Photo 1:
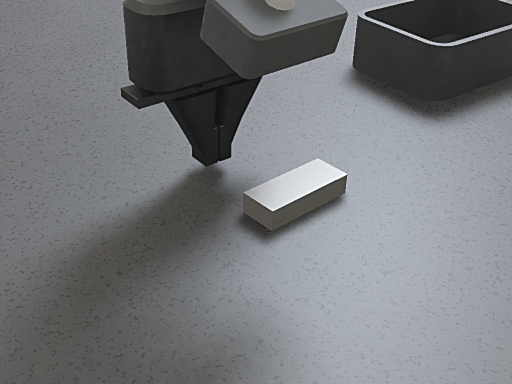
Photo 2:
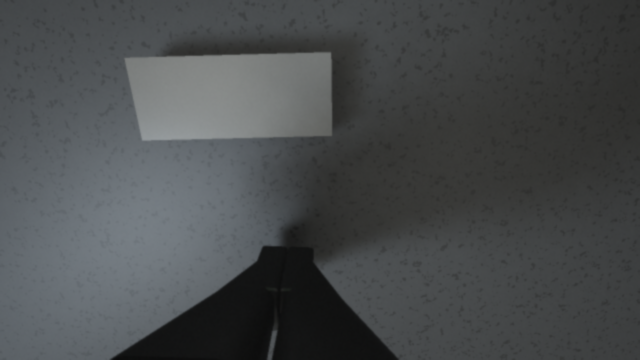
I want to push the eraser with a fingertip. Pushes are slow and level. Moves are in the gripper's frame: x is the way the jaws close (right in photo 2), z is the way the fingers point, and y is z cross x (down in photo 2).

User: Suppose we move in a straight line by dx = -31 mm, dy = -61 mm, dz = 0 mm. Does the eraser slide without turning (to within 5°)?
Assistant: No.
